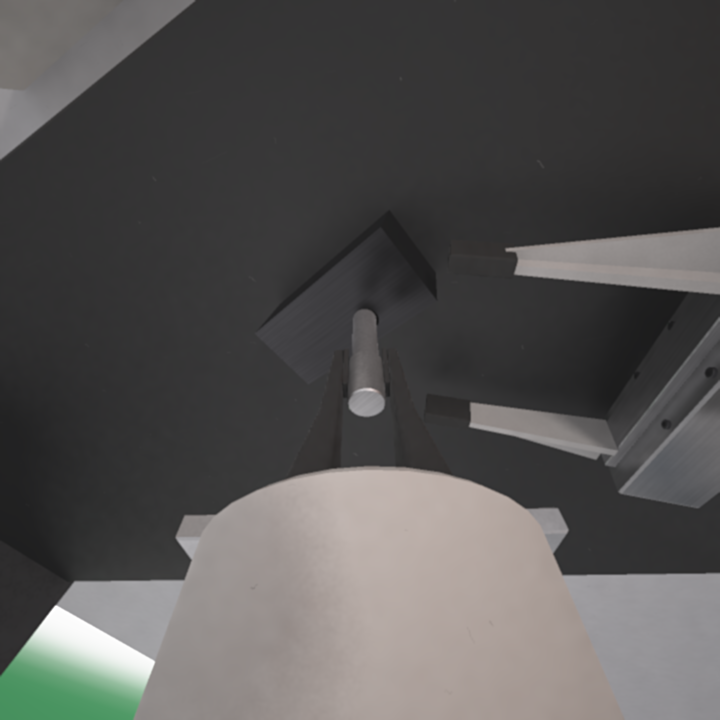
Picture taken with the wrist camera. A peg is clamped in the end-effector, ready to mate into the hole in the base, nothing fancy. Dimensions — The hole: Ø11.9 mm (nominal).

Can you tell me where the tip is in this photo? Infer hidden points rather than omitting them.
(364, 319)
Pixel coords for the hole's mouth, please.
(367, 319)
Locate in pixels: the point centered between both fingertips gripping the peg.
(365, 355)
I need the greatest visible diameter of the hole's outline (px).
23
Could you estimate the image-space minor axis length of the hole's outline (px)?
20
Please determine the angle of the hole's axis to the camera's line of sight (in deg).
28.7
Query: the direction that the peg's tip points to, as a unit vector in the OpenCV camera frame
[0.00, -0.60, 0.80]
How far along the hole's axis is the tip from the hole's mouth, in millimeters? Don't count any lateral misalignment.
4.0 mm
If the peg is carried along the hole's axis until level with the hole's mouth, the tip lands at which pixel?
(365, 315)
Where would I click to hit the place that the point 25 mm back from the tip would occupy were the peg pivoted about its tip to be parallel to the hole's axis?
(355, 344)
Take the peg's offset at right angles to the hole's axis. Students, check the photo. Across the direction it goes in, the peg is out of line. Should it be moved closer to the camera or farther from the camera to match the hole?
Farther
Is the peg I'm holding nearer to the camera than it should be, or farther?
It's nearer than it should be.
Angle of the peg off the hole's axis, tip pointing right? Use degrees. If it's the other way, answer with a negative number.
-10.0
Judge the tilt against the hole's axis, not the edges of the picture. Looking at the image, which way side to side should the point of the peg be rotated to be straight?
Right
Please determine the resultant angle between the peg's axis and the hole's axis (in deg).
10.0
